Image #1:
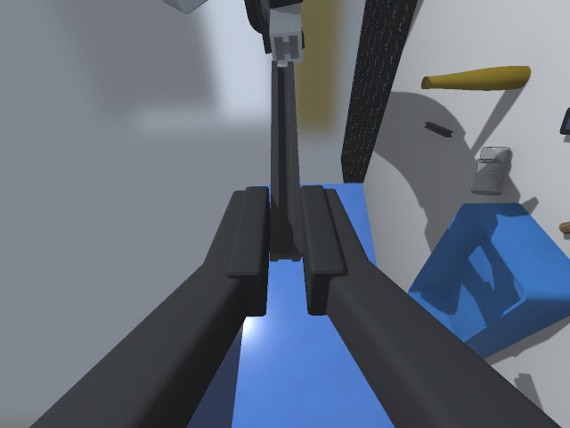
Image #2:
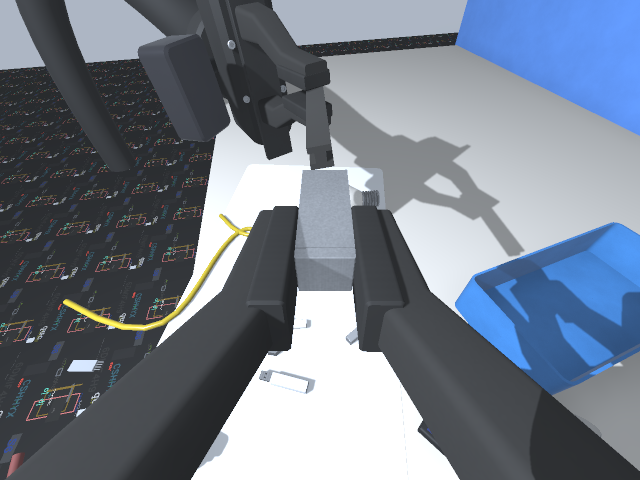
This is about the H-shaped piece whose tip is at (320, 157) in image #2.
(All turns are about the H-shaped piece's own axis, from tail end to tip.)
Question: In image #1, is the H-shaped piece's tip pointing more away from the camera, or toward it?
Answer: Away
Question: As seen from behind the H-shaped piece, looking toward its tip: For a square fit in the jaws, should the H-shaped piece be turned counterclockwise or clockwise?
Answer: Counterclockwise
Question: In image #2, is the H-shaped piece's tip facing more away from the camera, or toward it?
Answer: Toward
